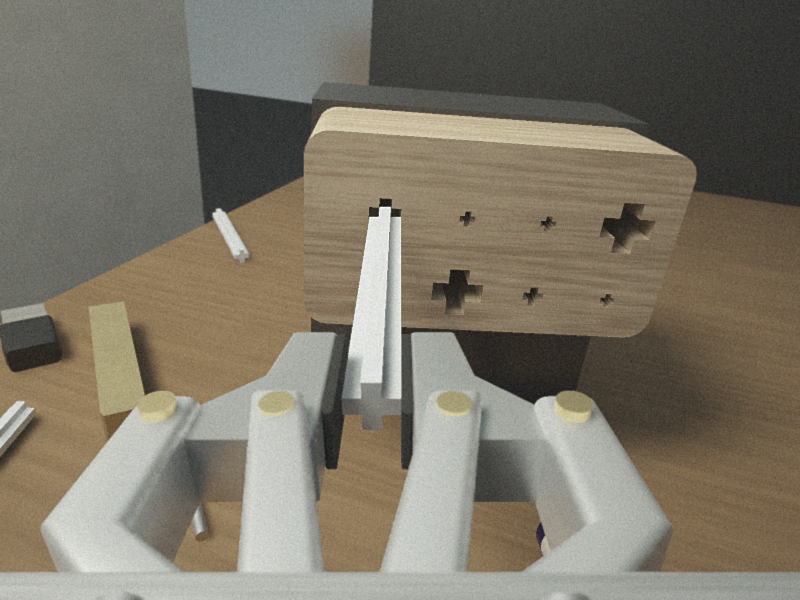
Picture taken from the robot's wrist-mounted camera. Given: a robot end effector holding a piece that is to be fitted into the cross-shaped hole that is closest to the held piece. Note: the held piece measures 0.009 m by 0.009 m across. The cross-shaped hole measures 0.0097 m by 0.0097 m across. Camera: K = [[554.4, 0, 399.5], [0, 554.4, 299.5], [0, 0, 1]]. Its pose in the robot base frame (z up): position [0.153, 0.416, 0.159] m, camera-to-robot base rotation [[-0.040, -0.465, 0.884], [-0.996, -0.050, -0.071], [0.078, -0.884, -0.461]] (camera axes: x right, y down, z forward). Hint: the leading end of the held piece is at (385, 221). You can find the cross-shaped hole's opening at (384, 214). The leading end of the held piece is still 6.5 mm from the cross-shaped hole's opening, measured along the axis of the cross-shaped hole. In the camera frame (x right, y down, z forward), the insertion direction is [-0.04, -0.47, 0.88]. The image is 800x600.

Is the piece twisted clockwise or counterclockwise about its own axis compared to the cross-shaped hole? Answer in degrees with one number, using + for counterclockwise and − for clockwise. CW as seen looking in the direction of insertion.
4

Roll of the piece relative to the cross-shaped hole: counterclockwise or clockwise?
counterclockwise

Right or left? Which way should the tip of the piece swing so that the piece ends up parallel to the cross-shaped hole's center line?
left

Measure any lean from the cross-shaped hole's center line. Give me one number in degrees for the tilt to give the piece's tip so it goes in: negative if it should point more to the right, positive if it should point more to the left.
+2°

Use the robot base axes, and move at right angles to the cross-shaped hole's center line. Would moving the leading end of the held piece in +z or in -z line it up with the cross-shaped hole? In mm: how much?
0 mm

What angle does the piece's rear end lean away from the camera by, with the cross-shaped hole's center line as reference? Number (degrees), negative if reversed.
-1

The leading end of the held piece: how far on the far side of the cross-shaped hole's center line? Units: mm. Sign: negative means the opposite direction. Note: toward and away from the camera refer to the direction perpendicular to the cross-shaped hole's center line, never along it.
0

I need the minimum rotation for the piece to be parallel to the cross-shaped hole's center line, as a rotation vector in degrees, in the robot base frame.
[0, -1, 2]

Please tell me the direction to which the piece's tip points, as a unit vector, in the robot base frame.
[1.00, -0.04, -0.01]
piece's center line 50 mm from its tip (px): (379, 299)
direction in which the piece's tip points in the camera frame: [0.00, -0.45, 0.89]
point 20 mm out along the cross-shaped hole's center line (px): (386, 238)
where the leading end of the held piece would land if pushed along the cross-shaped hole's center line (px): (385, 214)
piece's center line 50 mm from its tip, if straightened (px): (389, 302)
